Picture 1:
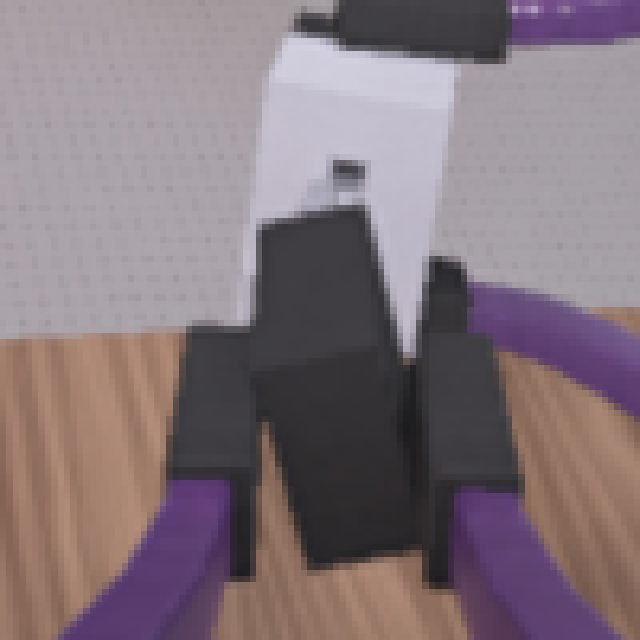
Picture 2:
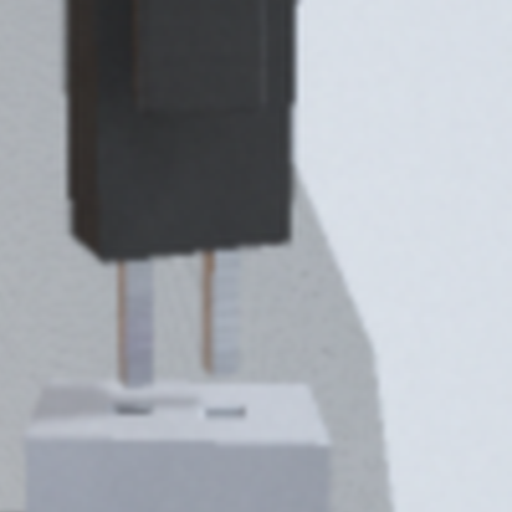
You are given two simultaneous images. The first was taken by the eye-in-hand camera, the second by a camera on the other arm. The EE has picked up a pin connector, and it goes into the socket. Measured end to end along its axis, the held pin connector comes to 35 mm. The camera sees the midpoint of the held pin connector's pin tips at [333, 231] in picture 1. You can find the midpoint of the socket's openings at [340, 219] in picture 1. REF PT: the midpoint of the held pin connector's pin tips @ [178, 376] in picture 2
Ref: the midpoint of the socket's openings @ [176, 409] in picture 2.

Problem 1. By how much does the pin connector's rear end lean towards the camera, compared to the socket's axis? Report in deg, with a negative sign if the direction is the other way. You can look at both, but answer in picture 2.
8

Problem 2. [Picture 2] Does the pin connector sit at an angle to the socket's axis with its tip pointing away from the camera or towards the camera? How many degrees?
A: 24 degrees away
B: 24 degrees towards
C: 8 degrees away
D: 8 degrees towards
C

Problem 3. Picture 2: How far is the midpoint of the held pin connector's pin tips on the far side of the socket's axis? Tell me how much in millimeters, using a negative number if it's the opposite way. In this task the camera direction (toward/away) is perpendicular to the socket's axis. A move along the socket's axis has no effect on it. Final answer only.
0

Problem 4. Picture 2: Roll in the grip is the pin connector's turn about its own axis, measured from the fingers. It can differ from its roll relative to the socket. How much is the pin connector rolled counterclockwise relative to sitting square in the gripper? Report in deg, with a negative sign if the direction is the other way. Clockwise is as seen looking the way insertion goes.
15

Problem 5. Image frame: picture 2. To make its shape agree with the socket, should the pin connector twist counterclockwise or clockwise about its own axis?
clockwise

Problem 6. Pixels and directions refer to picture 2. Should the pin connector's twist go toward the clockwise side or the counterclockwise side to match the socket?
clockwise
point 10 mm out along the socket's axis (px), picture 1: [327, 268]
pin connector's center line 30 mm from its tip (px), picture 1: [339, 422]
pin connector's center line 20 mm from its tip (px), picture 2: [178, 156]
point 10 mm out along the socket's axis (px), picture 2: [177, 298]
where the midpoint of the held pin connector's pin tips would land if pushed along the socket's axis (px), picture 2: [177, 408]
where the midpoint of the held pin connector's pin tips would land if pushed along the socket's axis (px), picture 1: [337, 217]
